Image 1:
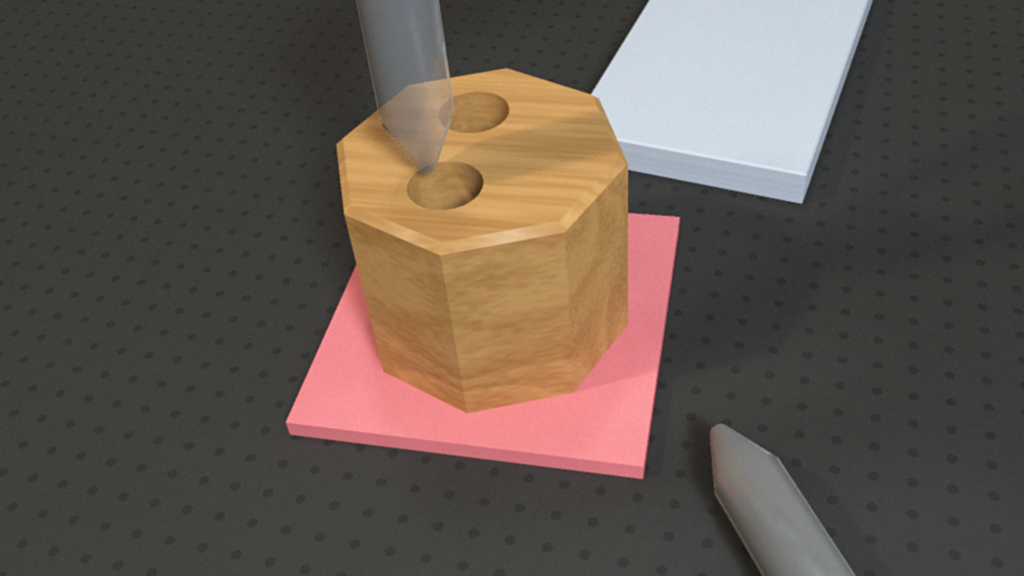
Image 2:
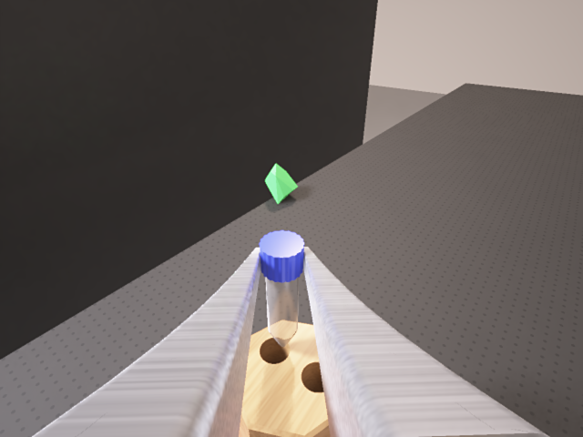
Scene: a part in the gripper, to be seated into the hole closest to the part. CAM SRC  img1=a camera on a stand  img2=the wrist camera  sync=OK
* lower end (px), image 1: [426, 168]
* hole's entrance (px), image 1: [445, 185]
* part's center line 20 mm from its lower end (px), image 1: [412, 87]
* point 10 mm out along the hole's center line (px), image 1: [439, 147]
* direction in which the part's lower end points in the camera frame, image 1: [0.08, 0.72, 0.69]
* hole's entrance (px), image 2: [274, 350]
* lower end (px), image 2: [283, 343]
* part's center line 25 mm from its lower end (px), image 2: [282, 311]
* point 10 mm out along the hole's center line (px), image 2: [273, 338]
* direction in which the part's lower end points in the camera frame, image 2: [-0.01, 0.84, 0.54]
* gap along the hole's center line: 2.2 mm
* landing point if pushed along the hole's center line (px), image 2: [283, 346]
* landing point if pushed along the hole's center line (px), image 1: [427, 176]
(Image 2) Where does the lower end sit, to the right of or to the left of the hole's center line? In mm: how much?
4.7 mm right
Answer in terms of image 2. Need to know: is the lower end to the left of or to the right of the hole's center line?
right
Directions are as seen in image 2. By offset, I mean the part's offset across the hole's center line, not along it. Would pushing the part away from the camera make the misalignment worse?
Yes
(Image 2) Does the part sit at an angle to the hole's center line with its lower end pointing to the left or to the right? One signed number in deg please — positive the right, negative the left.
-1
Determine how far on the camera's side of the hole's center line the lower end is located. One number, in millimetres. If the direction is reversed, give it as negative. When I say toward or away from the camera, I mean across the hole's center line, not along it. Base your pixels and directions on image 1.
-3.8
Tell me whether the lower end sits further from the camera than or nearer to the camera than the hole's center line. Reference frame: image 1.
further
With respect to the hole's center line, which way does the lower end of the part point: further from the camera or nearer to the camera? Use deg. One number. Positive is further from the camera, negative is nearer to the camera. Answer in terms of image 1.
-1
